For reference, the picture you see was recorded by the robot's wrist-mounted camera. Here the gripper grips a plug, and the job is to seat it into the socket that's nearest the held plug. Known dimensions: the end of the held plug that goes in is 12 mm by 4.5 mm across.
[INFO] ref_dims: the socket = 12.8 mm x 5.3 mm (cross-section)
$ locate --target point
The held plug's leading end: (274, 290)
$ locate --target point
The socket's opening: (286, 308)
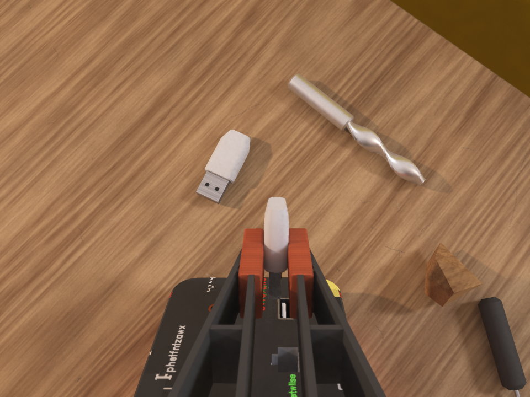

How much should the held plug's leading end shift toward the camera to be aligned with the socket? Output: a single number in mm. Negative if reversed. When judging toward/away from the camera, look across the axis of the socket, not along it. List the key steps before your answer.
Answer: Tip at (274, 290), socket at (286, 308)
Gap along the axis ≈ 10.4 mm
Pushed straight in, it lands at (274, 313)
Its miss has a component of 4.7 px toward the camera
Scale that way ≈ 1.53 px/mm
Offset = 4.7 / 1.53 = 3.1 mm
=> -3.1

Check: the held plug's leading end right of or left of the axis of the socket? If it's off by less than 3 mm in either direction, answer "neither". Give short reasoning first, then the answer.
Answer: Tip at (274, 290), socket at (286, 308)
Gap along the axis ≈ 10.4 mm
Pushed straight in, it lands at (274, 313)
Its miss has a component of 11.6 px left
Scale that way ≈ 2.57 px/mm
Offset = 11.6 / 2.57 = 4.5 mm
=> left

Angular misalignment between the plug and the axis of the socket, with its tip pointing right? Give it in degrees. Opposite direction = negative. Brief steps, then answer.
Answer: Tip at (274, 290)
30 mm back along its center line: (276, 218)
If it were straight, that would be at (274, 218)
The difference has a component of 2.5 px right
At about 2.83 px/mm, that's 2.5 / 2.83 = 0.9 mm
Its tail end leans asin(0.9 / 30) = 2° that way, so its tip points left
=> -2

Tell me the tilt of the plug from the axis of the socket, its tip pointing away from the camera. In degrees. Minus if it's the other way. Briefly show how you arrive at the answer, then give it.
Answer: If it were straight, the plug would be seen about 57° from end-on
It's seen about 56° from end-on
Its tail end leans 57 - 56 = 1° toward the camera, so its tip points away from the camera
=> 1

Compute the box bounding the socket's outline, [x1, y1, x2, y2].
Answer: [279, 299, 293, 318]

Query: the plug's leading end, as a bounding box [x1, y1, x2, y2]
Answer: [268, 281, 280, 299]

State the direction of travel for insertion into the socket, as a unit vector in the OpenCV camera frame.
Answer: [0.01, 0.93, 0.38]

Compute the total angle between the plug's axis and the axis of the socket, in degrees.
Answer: 2°
